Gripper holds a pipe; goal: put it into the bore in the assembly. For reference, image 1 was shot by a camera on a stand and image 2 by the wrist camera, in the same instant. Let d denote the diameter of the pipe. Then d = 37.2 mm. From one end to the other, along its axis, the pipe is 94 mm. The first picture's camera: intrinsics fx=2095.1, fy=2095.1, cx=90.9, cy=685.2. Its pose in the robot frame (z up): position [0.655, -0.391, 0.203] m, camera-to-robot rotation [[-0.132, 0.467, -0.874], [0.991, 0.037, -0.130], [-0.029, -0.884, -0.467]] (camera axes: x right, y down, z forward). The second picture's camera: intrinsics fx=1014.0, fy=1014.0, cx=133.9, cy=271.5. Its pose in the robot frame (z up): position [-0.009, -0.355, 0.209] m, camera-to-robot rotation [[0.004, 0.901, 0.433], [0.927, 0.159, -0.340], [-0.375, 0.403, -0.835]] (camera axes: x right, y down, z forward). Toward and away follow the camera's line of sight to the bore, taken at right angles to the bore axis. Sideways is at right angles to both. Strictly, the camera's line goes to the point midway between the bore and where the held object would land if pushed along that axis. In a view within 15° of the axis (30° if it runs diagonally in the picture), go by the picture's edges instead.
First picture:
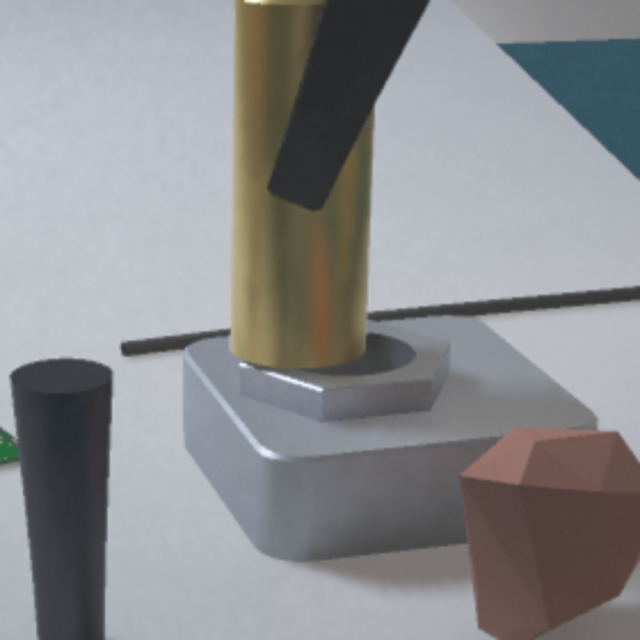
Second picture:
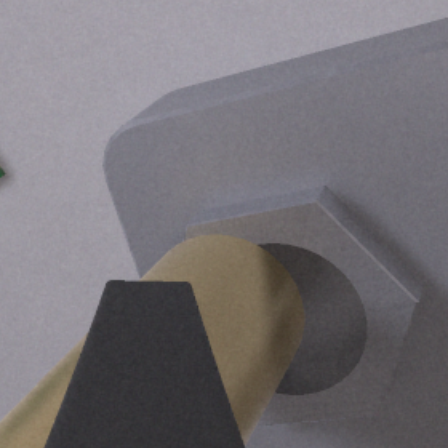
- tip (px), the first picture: (297, 348)
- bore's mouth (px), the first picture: (346, 352)
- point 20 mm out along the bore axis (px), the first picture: (348, 282)
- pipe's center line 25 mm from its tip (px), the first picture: (299, 258)
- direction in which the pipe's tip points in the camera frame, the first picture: [0.02, 0.90, 0.43]
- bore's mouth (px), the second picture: (282, 321)
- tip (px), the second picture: (223, 311)
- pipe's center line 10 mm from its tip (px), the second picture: (210, 329)
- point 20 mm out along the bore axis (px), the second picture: (257, 364)
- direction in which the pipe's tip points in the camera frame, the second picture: [0.37, -0.36, 0.85]
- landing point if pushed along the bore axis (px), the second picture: (225, 309)
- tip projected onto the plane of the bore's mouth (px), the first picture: (297, 351)
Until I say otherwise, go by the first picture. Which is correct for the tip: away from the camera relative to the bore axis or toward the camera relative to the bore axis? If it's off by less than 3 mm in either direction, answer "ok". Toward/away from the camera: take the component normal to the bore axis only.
ok
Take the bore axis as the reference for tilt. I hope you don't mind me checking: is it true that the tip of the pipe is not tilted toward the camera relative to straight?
No
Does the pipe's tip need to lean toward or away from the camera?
It needs to lean away from the camera.
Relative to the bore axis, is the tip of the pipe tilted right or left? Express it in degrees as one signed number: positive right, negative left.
-0.3
